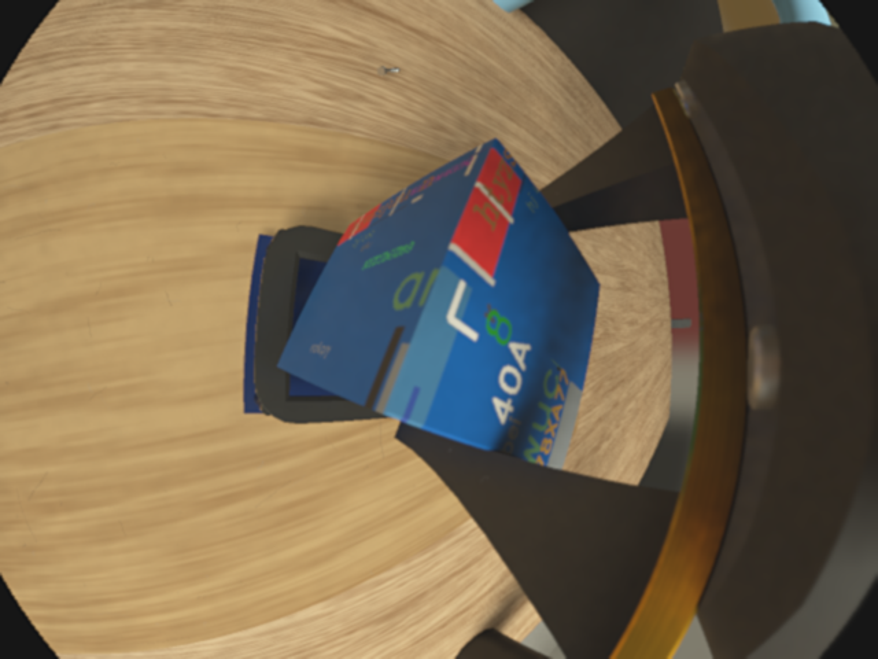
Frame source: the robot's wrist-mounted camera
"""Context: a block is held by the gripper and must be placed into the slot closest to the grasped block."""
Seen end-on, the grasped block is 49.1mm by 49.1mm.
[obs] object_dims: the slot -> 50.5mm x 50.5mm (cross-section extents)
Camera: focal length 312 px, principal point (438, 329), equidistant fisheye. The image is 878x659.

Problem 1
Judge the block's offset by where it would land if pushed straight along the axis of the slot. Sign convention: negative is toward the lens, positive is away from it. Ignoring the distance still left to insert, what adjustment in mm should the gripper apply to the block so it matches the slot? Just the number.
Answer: 3.0
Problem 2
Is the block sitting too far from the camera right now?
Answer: No
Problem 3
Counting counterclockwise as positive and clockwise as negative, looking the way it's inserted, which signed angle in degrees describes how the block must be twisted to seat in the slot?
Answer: 22.1°
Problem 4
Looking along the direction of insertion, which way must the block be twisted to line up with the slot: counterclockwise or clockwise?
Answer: counterclockwise
